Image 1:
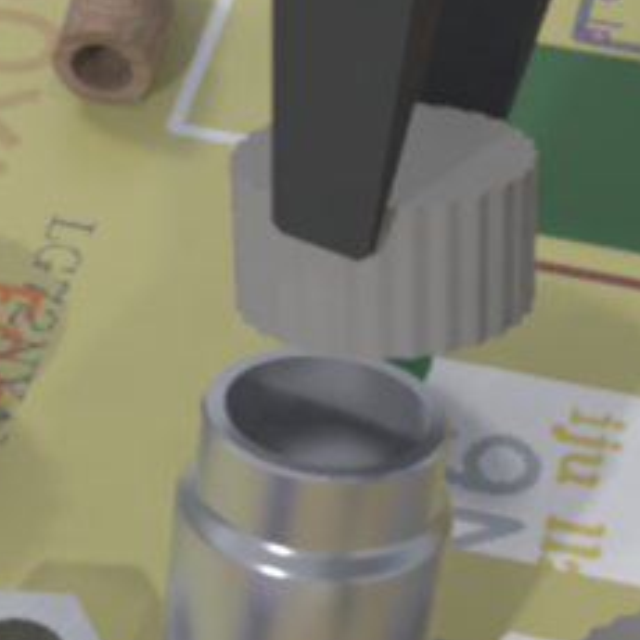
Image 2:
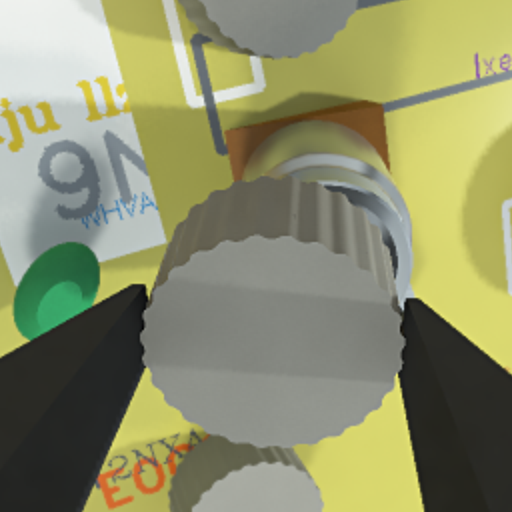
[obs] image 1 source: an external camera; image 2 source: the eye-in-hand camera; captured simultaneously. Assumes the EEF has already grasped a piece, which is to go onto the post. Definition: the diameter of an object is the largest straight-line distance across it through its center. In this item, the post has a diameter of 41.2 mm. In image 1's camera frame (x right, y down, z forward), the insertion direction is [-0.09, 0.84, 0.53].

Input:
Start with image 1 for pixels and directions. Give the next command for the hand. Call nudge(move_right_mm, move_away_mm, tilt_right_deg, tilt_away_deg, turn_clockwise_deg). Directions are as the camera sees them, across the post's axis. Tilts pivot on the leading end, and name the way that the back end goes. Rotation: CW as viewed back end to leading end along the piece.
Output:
nudge(-6.7, -9.6, 8, -5, 0)
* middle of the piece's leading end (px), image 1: (384, 296)
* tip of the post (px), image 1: (326, 409)
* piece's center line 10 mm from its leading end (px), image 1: (383, 239)
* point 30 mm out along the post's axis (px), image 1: (348, 247)
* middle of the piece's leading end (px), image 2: (278, 281)
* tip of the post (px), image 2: (326, 266)
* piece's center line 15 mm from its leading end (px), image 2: (275, 321)
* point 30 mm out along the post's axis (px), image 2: (335, 321)
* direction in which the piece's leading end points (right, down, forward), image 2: [0.01, -0.52, 0.85]
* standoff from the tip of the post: 16.9 mm
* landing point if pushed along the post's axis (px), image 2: (278, 253)
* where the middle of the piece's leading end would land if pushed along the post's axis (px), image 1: (371, 385)
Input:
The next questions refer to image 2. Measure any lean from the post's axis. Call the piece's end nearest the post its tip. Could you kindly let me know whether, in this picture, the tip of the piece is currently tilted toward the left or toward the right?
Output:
The tip is tilted toward the right.
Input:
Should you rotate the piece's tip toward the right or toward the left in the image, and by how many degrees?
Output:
Toward the left, 3°
